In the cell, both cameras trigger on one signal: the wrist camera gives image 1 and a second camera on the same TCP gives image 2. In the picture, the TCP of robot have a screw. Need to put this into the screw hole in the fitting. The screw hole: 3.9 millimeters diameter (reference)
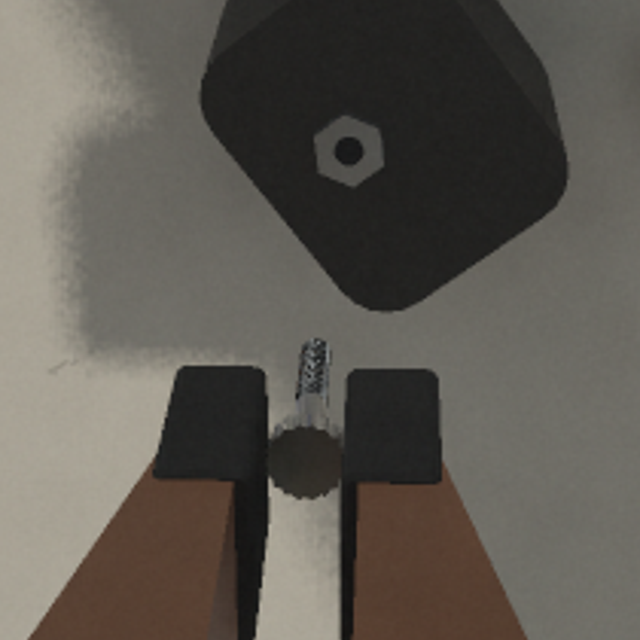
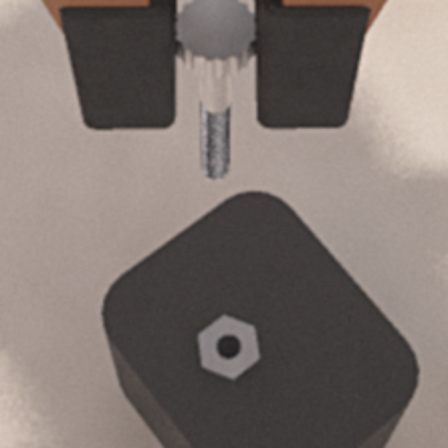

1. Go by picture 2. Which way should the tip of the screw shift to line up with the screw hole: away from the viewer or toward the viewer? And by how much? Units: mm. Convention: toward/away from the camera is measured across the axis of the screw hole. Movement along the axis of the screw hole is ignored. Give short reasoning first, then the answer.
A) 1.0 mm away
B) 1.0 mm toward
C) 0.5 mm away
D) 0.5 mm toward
Picture 2: leading end at (215,168), screw hole at (228,346)
Picture 1: leading end at (316,351), screw hole at (348,151)
Let g be the gap along the axis, d the offset away from picture 2's camera, and s the offset to the right in picture 2
s ≈ -1.8 mm
In picture 2 it looks 18.3 mm out along the axis: 0.27 g + 0.96 d + 0.02 s = 18.3
In picture 1 it looks 19.7 mm out along the axis: 0.32 g - 0.94 d - 0.04 s = 19.7
Solving: g = 64.3 mm, d = 1.0 mm
=> B
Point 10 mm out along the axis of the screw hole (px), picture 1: (347,177)
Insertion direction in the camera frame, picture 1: [0.04, -0.50, 0.87]
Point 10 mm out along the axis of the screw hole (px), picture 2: (229,327)
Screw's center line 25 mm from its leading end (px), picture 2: (215,38)
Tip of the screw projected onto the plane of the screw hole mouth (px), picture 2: (216,339)
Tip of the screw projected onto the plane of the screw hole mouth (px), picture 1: (334,143)

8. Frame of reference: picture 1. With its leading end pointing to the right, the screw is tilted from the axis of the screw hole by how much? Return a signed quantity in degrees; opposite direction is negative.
0
